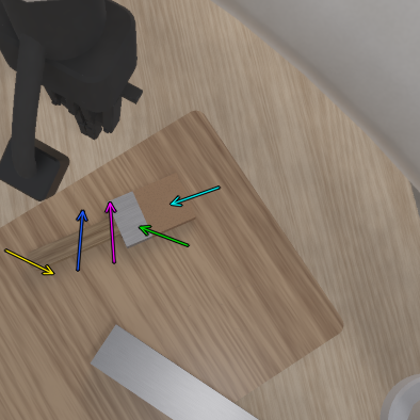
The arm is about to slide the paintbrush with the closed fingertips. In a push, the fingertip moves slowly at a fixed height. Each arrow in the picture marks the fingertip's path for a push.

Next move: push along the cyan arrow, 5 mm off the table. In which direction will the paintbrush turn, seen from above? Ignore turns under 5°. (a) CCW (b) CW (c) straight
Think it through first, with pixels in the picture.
The push goes from (218, 187) to (171, 204).
In the picture, it goes mostly left.
The center of mass is at (122, 223).
The push's line passes through the center of mass.
Pushing left, through the center of mass, slides it with almost no turn.
Answer: c
